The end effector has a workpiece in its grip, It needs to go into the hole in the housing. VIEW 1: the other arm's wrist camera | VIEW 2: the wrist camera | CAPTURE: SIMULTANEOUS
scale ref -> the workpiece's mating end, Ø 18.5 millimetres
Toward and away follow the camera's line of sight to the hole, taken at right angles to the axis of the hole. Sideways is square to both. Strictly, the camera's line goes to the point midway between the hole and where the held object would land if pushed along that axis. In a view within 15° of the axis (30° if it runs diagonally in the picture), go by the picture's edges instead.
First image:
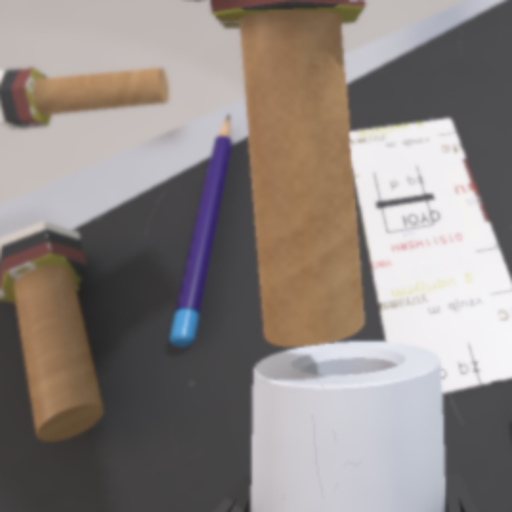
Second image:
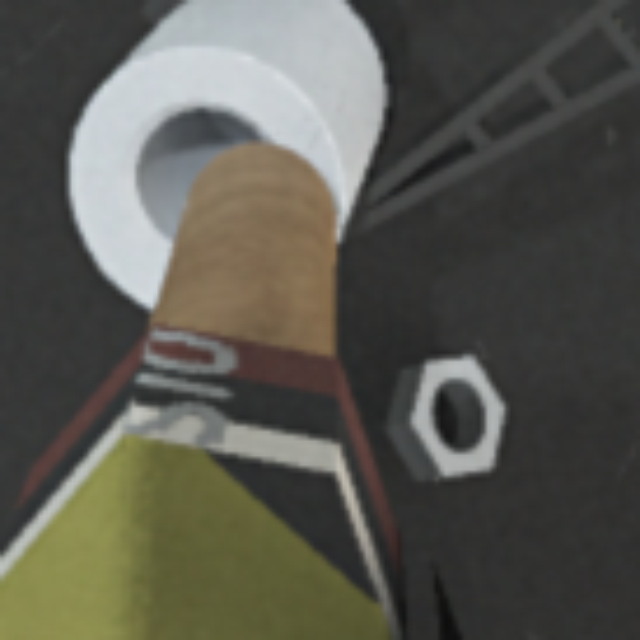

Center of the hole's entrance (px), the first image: (349, 360)
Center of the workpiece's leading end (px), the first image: (315, 326)
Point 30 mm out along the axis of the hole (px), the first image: (348, 207)
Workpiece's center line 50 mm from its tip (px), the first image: (294, 60)
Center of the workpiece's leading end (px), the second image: (259, 220)
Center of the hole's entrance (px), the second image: (204, 187)
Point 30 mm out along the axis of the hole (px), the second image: (126, 312)
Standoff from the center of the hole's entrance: 8 mm
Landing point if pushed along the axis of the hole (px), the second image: (274, 191)
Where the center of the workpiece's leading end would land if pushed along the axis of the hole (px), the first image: (314, 370)
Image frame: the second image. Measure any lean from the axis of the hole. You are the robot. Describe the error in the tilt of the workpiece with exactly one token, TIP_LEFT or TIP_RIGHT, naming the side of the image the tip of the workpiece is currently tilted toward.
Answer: TIP_LEFT
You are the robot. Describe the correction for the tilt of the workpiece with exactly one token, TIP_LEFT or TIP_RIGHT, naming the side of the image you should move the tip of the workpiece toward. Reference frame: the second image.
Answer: TIP_RIGHT
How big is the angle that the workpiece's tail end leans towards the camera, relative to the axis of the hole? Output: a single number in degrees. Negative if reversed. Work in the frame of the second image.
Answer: 9
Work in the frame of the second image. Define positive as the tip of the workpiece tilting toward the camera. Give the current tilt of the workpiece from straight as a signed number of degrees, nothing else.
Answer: -9
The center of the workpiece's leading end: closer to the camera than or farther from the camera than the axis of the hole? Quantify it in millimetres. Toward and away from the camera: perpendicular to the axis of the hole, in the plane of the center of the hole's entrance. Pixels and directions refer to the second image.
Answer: Closer, 5 mm
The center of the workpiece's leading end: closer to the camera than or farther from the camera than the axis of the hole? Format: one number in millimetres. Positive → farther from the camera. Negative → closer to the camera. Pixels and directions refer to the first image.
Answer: -6
